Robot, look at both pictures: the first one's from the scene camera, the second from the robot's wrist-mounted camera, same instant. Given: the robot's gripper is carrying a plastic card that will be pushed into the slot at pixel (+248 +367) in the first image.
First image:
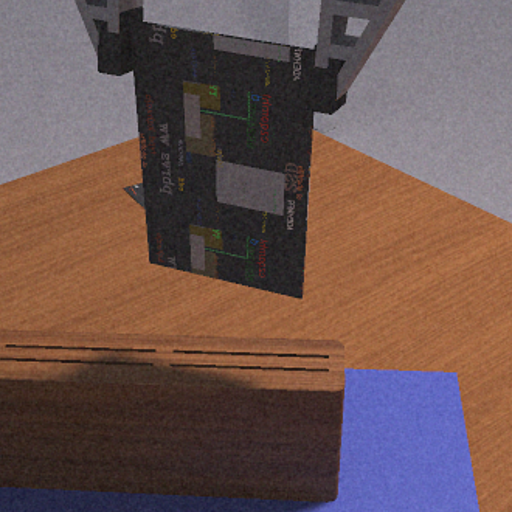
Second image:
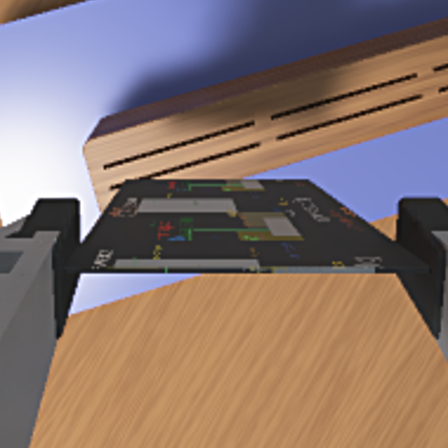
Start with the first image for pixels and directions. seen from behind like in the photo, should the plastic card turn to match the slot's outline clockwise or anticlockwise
anticlockwise
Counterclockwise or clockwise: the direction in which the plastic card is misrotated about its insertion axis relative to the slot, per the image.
clockwise
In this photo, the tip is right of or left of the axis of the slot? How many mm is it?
7.5 mm left
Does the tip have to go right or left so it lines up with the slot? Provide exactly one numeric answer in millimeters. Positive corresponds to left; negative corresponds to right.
-7.5
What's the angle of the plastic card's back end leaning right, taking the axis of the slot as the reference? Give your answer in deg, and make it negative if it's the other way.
1
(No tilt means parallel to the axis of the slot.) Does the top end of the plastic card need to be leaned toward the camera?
No
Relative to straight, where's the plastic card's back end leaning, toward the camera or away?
It's leaning toward the camera.
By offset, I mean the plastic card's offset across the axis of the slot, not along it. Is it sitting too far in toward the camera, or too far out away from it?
Too far out away from it
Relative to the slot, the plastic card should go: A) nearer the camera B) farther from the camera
A
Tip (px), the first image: (224, 280)
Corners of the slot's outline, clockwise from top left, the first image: (172, 363), (326, 368), (326, 371), (171, 366)
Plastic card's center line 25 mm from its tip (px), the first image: (223, 219)
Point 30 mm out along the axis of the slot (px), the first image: (247, 295)
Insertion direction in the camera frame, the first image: [0.03, 0.79, 0.61]
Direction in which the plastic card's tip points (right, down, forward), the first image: [0.02, 0.72, 0.70]
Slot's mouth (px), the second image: (179, 145)
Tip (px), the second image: (217, 180)
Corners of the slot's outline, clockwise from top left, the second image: (104, 164), (252, 121), (253, 125), (106, 169)
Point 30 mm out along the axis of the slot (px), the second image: (183, 164)
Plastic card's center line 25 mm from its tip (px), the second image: (222, 195)
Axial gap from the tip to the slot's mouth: 31.0 mm
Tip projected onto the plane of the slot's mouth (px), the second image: (207, 157)
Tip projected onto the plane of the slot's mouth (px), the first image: (226, 354)
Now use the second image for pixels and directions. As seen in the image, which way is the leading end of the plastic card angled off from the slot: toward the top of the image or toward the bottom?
bottom
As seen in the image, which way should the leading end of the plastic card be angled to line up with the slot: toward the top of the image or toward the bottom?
top
